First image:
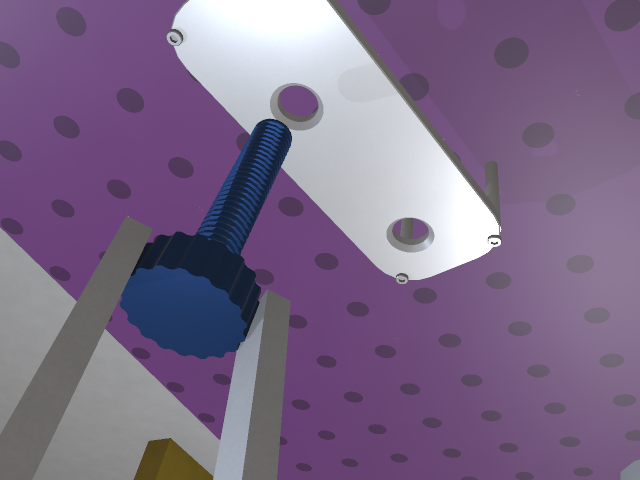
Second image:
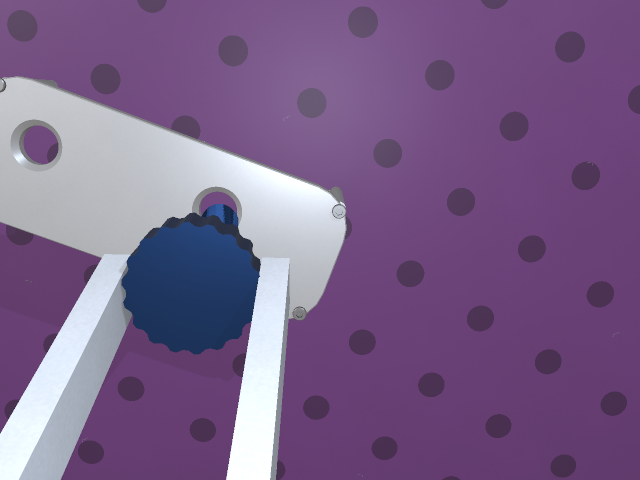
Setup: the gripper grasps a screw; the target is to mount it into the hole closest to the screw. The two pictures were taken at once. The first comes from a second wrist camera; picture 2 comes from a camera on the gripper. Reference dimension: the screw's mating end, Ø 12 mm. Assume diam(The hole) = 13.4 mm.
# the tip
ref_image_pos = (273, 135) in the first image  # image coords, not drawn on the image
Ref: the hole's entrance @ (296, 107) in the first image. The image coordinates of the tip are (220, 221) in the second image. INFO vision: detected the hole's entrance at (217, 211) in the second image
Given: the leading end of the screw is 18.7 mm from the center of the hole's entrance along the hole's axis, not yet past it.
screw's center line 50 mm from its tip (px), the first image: (217, 245)
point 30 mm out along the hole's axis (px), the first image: (276, 164)
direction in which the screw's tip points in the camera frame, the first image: [0.21, -0.65, 0.73]
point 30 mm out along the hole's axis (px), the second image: (201, 229)
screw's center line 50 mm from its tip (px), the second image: (203, 261)
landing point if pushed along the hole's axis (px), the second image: (228, 211)
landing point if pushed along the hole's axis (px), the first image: (286, 101)
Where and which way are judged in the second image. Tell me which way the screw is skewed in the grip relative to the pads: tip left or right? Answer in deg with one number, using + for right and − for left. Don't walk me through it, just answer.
-4
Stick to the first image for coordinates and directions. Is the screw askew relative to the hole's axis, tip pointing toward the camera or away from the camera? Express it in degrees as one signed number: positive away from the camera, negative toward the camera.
1
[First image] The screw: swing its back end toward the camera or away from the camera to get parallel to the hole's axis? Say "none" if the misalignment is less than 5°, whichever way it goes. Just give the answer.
none
